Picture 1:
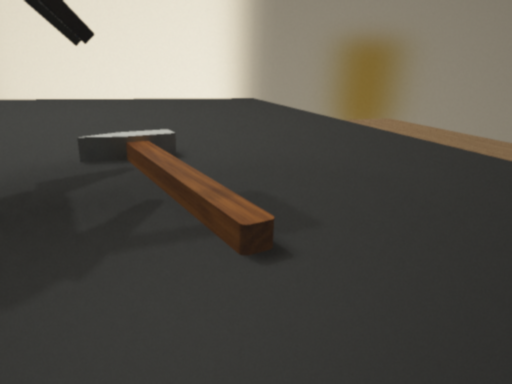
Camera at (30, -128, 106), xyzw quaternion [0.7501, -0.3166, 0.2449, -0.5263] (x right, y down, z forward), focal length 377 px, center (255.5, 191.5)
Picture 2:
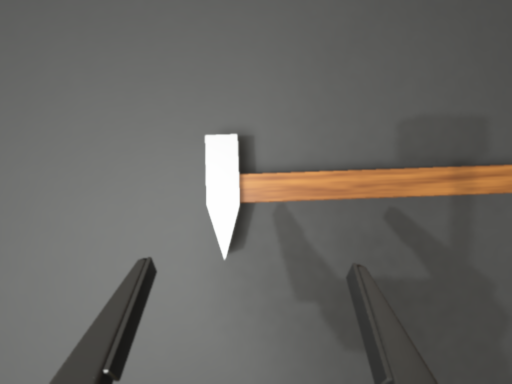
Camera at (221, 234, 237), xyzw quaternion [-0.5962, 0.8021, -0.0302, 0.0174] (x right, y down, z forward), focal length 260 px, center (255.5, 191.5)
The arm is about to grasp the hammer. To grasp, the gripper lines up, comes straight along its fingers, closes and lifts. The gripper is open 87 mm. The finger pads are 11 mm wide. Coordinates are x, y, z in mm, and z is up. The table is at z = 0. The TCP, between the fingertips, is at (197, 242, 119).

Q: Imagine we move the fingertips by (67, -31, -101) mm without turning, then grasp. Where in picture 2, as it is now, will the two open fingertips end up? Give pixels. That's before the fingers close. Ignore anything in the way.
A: (213, 152) and (315, 155)

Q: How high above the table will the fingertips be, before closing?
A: 18 mm

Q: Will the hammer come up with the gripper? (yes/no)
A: no
